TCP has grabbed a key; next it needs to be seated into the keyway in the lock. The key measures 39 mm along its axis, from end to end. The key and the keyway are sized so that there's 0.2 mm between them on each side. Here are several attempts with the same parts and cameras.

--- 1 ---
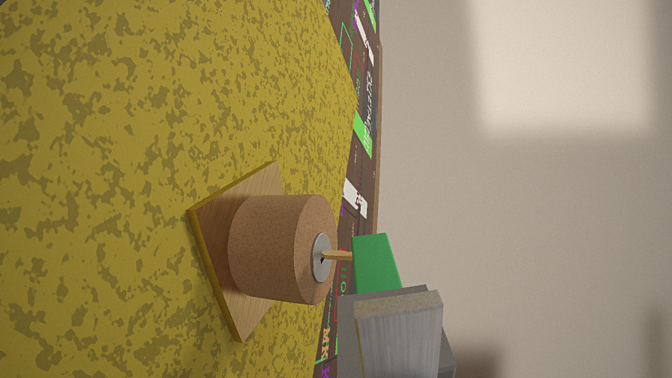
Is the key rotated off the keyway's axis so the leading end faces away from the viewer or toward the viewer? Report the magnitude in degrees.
0°

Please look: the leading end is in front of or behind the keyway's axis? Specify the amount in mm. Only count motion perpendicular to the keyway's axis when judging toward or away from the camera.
in front, 3 mm
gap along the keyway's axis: 1 mm

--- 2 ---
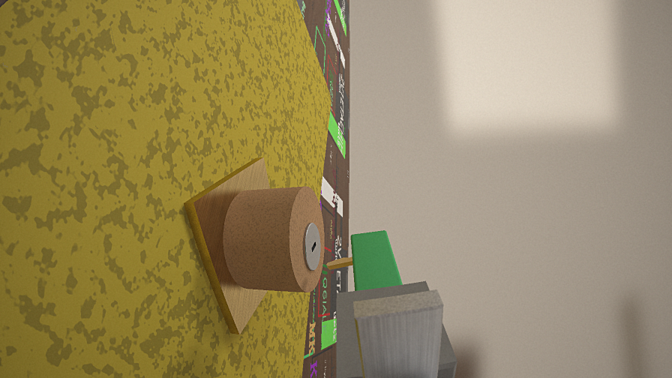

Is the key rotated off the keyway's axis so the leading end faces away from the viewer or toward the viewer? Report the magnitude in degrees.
away, 17°

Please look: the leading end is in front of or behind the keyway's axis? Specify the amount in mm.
in front, 5 mm
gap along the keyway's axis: 10 mm

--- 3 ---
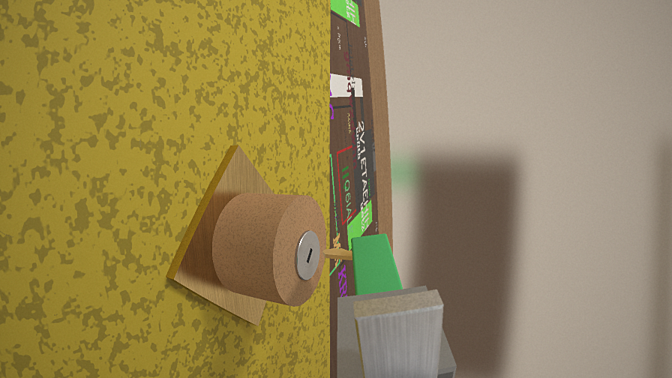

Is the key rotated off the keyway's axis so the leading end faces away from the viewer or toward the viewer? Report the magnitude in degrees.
away, 2°

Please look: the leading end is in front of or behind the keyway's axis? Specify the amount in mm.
behind, 2 mm
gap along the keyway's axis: 8 mm

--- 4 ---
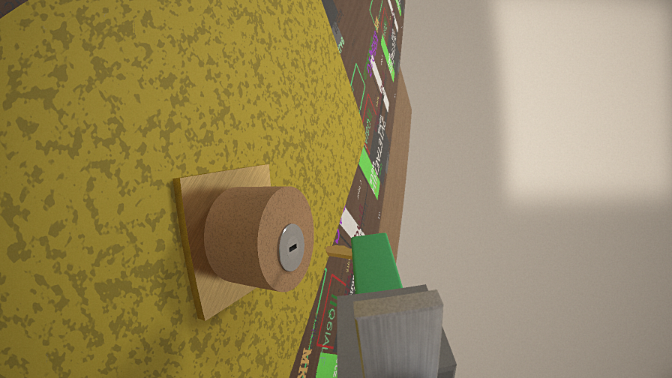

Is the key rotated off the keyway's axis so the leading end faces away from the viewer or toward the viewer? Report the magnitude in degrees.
away, 8°

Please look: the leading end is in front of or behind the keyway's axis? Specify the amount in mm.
behind, 4 mm
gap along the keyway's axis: 21 mm

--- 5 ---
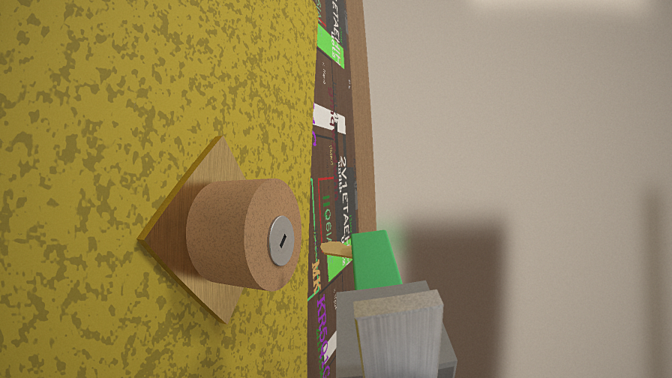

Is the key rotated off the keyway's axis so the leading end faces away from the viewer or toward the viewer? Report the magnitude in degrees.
toward, 4°

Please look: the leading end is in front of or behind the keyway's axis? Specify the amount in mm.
behind, 5 mm
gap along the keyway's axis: 22 mm

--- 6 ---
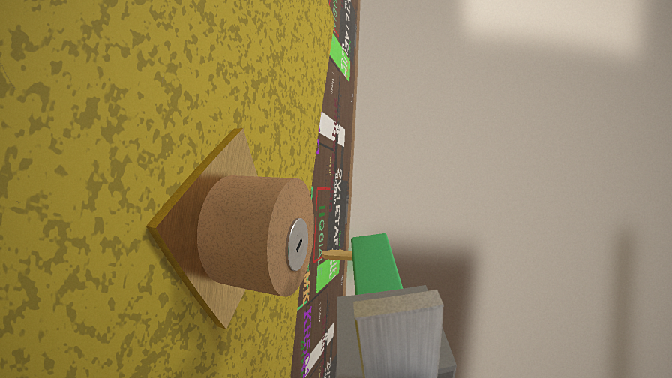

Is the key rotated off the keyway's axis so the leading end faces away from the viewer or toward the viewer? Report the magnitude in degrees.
away, 6°

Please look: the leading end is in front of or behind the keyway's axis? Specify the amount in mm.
behind, 12 mm
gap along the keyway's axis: 11 mm

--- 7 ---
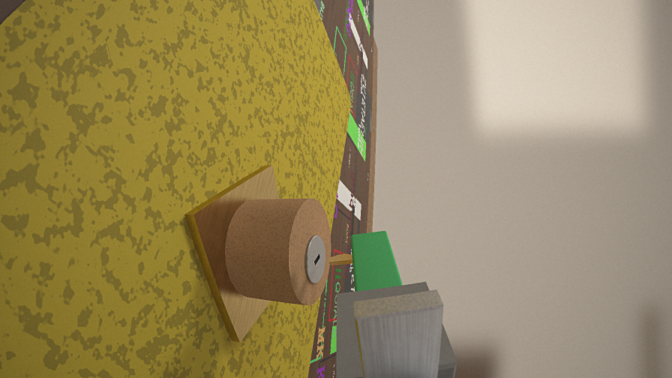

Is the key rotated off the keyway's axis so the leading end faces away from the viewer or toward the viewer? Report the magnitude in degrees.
away, 19°

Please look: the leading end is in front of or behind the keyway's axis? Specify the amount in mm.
0 mm
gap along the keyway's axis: 8 mm

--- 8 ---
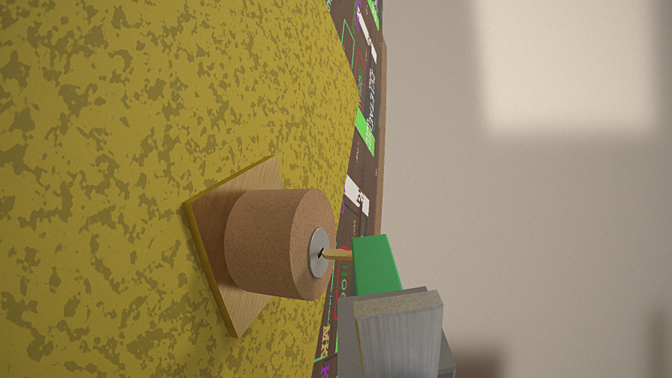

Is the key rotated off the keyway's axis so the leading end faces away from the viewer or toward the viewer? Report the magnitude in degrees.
0°

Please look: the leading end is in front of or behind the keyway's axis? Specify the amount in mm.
0 mm
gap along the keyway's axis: 1 mm
